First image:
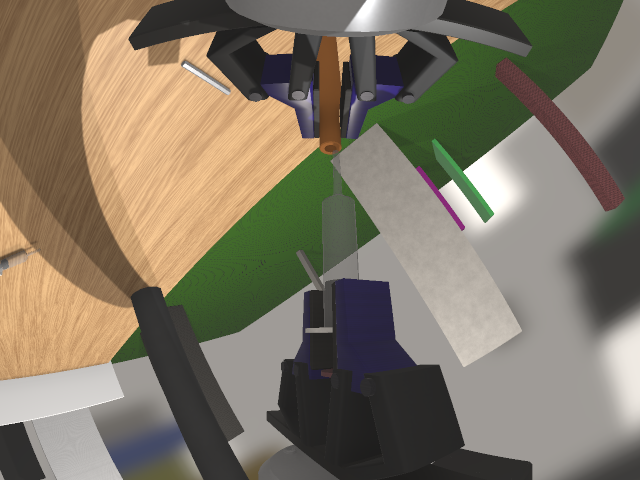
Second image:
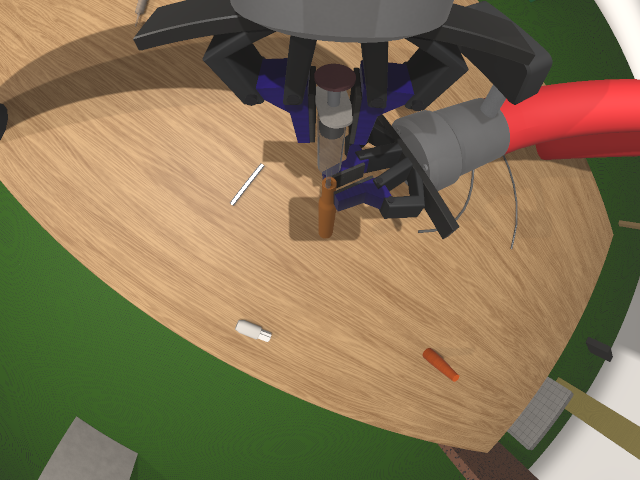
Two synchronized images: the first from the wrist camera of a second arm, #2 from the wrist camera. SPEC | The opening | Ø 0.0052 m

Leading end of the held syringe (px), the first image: [335, 152]
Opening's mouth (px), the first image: [330, 148]
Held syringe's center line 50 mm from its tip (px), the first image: [340, 264]
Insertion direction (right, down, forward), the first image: [-0.01, -0.94, 0.33]
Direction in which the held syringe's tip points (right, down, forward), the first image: [-0.01, -0.94, 0.33]
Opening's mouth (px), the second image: [329, 182]
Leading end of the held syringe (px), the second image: [327, 186]
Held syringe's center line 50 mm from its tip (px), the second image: [331, 138]
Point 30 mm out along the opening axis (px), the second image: [331, 156]
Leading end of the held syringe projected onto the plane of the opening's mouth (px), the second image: [327, 186]
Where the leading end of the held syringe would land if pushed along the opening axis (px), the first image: [335, 151]

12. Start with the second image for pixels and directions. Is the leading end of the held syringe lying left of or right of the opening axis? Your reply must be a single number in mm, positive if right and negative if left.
-0.8

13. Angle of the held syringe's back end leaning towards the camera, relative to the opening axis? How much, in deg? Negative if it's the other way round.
0

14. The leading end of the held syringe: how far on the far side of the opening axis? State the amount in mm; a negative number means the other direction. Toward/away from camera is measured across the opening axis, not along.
-3.2
